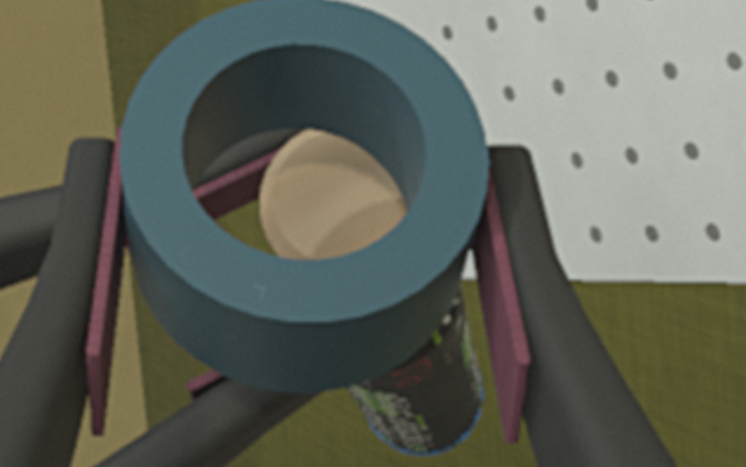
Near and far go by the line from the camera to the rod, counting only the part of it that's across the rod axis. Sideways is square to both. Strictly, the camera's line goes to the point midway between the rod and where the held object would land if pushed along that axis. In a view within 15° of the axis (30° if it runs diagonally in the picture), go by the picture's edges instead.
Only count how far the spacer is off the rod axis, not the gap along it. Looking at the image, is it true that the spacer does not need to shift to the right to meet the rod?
No
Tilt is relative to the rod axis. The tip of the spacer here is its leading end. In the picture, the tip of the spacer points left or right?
left
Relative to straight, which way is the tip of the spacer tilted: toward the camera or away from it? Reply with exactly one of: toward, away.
toward
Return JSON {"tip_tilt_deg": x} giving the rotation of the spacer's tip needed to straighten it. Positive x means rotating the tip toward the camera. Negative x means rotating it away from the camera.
{"tip_tilt_deg": -7}
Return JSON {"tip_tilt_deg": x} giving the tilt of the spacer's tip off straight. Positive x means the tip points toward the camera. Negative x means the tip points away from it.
{"tip_tilt_deg": 7}
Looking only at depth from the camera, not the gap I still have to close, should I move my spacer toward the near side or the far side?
Toward the far side.
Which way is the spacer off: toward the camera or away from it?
Toward the camera, 6.7 mm.
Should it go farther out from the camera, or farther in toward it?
Farther out from the camera, 6.7 mm.
